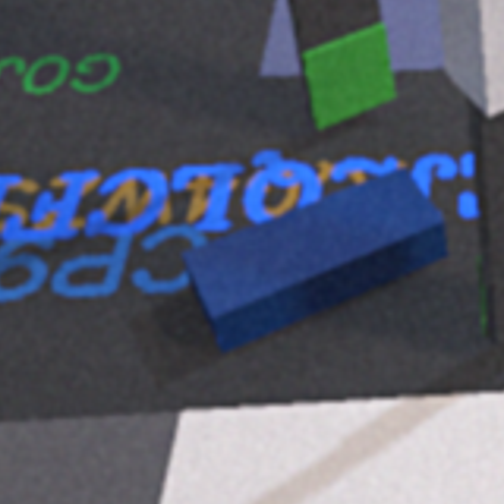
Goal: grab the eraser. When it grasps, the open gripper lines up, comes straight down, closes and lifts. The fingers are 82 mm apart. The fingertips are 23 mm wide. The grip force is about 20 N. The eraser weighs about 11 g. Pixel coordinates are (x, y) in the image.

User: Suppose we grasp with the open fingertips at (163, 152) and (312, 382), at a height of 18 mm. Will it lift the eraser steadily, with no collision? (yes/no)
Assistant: no
